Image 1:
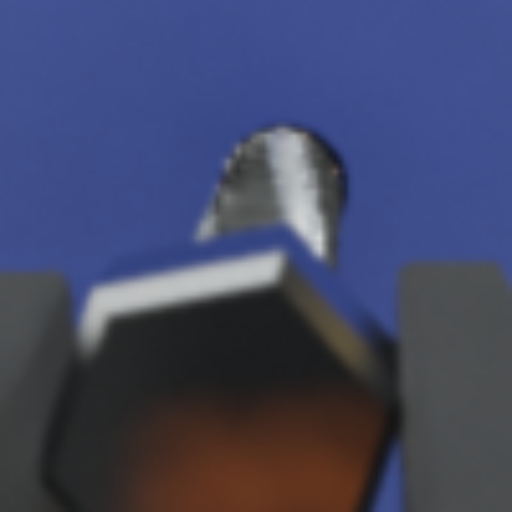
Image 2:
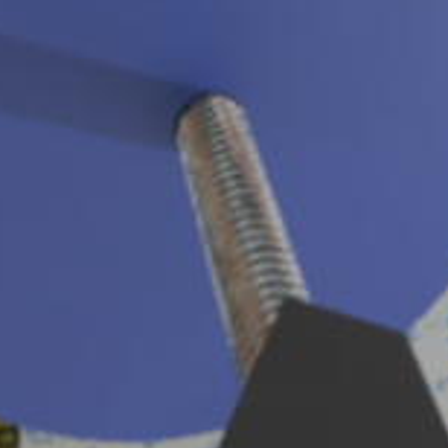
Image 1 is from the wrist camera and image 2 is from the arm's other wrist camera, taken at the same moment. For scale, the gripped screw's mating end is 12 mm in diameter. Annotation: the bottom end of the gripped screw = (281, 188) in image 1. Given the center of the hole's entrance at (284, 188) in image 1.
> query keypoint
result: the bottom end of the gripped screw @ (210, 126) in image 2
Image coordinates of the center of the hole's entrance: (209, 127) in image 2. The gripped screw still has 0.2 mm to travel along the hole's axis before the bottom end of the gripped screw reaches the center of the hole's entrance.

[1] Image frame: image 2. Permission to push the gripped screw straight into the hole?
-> Yes. It's lined up and straight, so slide it straight in.
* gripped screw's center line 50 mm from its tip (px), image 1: (250, 315)
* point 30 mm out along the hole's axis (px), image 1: (271, 256)
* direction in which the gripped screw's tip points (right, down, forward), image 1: [0.00, -0.01, 1.00]
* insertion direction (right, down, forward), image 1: [0.00, -0.02, 1.00]
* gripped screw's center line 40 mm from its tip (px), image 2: (263, 299)
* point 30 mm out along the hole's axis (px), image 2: (244, 250)
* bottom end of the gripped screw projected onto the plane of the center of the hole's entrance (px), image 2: (209, 125)
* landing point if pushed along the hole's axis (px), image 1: (281, 187)
